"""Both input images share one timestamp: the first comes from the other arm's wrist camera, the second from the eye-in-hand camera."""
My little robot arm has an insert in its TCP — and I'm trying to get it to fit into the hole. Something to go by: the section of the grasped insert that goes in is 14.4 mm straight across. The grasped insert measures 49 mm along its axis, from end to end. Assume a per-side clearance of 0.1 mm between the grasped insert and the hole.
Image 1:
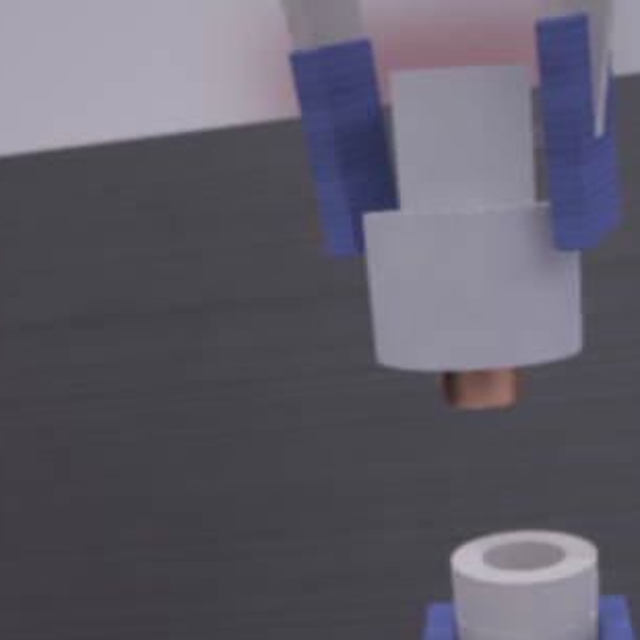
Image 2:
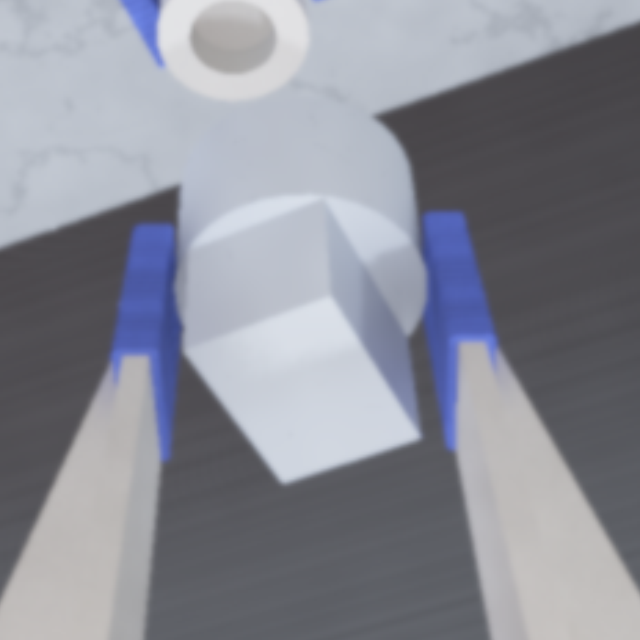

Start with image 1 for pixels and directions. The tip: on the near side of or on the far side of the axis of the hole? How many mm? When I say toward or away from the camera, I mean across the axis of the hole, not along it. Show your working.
Image 1: tip at [482, 398], hole at [524, 555]
Image 2: tip at [295, 159], hole at [233, 37]
Let g be the gap along the axis, d the offset away from image 1's camera, and s the offset to the right in image 1
s ≈ -5.7 mm
In image 1 it looks 27.3 mm out along the axis: 0.94 g + 0.35 d + 0.01 s = 27.3
In image 2 it looks 18.5 mm out along the axis: 0.52 g + 0.75 d + 0.41 s = 18.5
Solving: g = 25.3 mm, d = 10.3 mm
Answer: 10.3 mm to the far side
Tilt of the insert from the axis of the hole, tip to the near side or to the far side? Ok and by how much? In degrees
0°
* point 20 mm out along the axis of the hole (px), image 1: [518, 441]
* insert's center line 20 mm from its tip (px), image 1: [474, 277]
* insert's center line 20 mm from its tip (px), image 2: [298, 243]
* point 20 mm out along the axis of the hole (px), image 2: [231, 105]
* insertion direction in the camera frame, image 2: [-0.01, -0.61, 0.79]
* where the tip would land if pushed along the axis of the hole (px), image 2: [291, 70]
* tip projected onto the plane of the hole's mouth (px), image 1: [490, 537]
